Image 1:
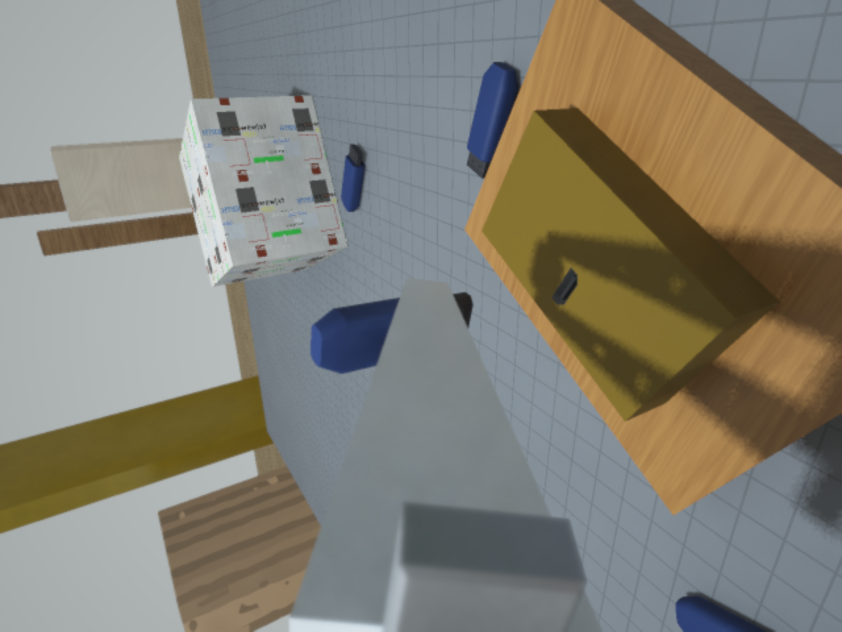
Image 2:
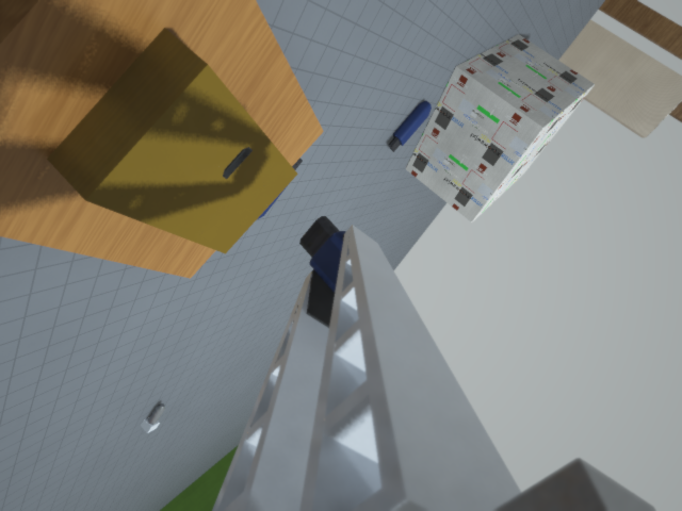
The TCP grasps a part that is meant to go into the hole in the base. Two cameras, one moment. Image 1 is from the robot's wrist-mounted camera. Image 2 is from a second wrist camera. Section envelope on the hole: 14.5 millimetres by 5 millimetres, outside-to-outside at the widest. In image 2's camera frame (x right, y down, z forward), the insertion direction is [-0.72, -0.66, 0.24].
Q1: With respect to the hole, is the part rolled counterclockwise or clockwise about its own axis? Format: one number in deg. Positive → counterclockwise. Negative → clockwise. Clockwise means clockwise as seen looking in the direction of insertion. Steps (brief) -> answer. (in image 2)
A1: Across its tip, its midline runs from (299, 242) to (322, 215)
Matched to the hole, that would run from (296, 242) to (325, 216)
So it's rolled about 21° counterclockwise
Final answer: 21
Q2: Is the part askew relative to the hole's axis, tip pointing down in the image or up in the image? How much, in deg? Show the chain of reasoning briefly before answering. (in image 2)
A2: Tip at (310, 229)
10 mm back along its center line: (328, 249)
If it were straight, that would be at (330, 247)
The difference has a component of 2.6 px down in the image
At about 2.79 px/mm, that's 2.6 / 2.79 = 0.9 mm
Its tail end leans asin(0.9 / 10) = 5° that way, so its tip points up in the image
Final answer: Up, 5°
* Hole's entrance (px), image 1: (565, 288)
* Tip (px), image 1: (466, 315)
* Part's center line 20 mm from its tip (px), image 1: (411, 326)
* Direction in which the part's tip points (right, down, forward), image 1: [0.83, -0.17, 0.53]
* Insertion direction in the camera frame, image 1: [0.86, -0.22, 0.46]
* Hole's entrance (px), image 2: (236, 162)
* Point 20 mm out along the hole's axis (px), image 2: (271, 194)
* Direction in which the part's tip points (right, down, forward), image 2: [-0.65, -0.72, 0.24]
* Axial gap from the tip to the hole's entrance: 41.0 mm
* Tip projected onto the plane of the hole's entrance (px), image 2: (236, 161)
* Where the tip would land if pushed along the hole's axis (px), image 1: (565, 289)
